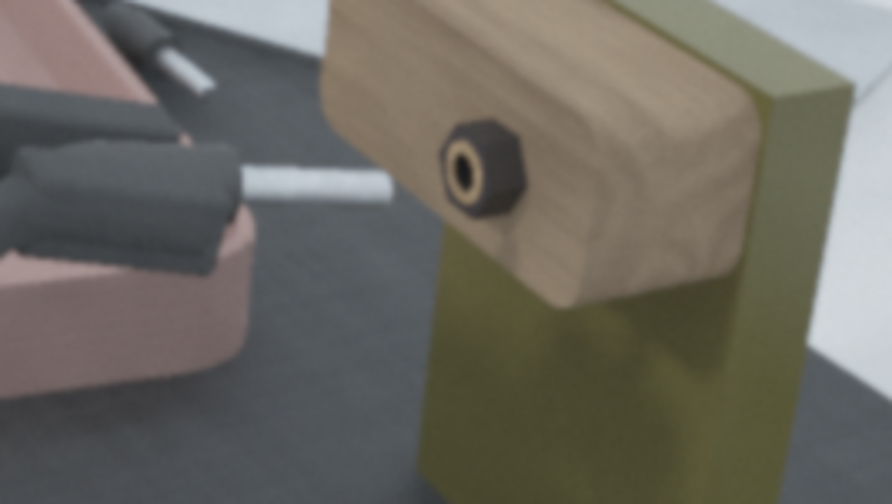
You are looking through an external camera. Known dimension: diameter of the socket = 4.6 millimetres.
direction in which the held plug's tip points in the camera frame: [0.91, 0.04, 0.41]
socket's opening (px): [464, 172]
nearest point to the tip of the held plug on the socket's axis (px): [369, 188]
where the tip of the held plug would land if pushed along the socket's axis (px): [483, 175]
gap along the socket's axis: 12.1 mm
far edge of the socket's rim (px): [453, 174]
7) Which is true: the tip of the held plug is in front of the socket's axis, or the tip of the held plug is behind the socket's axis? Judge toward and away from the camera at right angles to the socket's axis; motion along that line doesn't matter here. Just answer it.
in front
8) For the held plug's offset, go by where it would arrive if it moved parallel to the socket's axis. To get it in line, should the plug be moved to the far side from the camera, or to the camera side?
To the far side from the camera, 3.9 mm.
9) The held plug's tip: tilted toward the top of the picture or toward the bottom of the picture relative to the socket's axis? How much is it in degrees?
11° down
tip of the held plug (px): [387, 191]
